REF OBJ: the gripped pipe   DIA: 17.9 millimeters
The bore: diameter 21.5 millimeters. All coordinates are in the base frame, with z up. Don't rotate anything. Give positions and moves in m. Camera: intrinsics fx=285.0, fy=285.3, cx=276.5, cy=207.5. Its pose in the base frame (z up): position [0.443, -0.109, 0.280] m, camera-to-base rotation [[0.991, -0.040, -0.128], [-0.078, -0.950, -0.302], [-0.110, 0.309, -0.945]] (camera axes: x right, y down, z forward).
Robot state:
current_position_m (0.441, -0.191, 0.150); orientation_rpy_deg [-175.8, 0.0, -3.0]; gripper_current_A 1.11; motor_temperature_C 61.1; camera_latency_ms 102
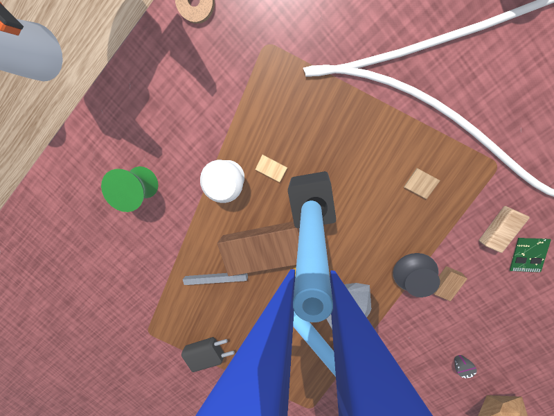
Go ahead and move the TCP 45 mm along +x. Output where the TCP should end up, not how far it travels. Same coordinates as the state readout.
(0.486, -0.191, 0.150)

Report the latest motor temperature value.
61.1 C
